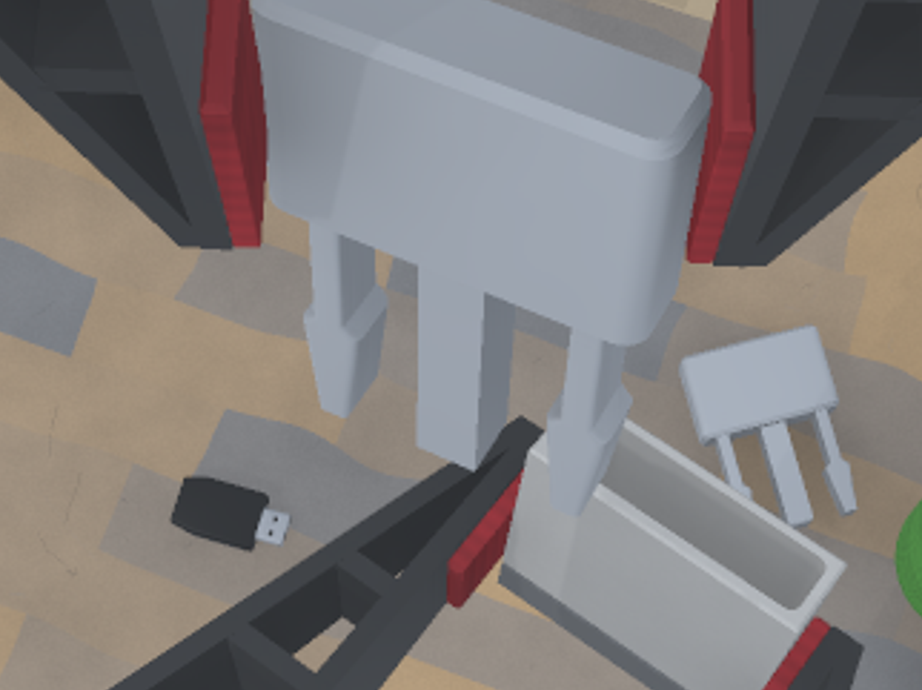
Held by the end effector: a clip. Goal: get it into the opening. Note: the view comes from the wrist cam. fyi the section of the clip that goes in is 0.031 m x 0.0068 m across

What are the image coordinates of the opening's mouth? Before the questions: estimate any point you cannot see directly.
(687, 505)
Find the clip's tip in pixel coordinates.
(462, 437)
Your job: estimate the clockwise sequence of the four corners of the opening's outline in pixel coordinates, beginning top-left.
(586, 401), (830, 564), (794, 614), (547, 447)
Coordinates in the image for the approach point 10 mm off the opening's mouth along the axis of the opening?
(707, 458)
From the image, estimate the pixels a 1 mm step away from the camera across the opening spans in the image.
8.1
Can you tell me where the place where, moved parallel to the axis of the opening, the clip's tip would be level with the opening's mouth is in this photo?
(448, 517)
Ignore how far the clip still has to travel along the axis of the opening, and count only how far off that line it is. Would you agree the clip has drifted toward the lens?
Yes
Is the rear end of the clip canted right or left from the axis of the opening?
left
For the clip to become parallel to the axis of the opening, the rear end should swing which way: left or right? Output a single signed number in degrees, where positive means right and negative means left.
5
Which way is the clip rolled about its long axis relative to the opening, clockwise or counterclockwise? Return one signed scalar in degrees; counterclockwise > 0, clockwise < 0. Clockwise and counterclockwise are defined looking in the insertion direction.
9
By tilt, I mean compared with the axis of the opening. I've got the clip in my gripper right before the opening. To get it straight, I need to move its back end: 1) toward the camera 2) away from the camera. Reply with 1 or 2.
1
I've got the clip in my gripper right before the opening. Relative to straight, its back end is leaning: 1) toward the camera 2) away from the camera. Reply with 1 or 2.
2
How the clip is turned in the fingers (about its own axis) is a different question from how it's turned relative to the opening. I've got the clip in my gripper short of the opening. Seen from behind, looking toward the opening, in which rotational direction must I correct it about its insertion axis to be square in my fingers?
Counter-clockwise
